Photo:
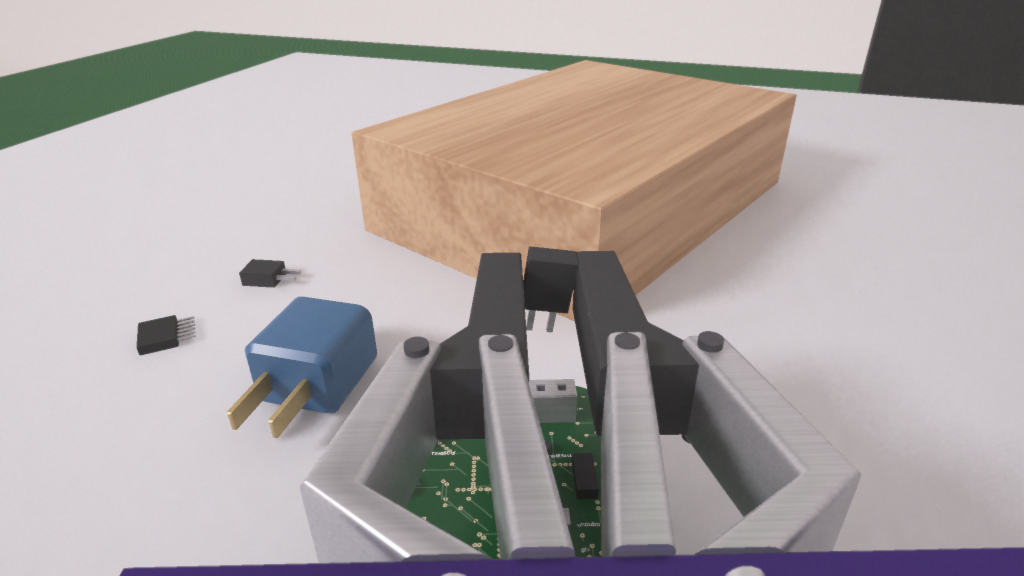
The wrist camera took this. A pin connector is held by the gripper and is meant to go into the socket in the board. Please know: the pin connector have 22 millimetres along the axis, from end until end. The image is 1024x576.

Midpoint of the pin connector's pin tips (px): (539, 329)
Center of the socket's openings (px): (551, 387)
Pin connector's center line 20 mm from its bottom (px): (552, 260)
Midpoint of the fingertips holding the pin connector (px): (547, 282)
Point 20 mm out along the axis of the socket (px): (553, 319)
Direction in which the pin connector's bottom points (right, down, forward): [-0.13, 0.83, 0.55]
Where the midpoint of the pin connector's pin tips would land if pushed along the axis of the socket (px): (538, 363)
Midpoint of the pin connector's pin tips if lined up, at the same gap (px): (552, 352)

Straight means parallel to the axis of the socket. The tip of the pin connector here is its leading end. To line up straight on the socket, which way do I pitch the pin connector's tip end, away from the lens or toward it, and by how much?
Toward the lens, 2°

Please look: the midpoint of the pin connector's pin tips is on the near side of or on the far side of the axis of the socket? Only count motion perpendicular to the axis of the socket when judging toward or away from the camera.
Far side

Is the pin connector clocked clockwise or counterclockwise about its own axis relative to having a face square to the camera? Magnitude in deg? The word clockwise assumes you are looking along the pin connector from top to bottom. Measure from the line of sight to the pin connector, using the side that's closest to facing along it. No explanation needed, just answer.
Counterclockwise, 10 degrees

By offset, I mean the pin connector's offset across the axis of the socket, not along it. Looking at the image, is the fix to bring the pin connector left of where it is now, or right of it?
The fix is to bring it right.

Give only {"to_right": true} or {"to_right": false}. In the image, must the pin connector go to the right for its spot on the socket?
{"to_right": true}

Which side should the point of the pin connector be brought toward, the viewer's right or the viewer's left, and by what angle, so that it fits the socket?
The viewer's right, 8°

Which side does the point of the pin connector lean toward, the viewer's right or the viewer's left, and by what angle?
The viewer's left, 8°
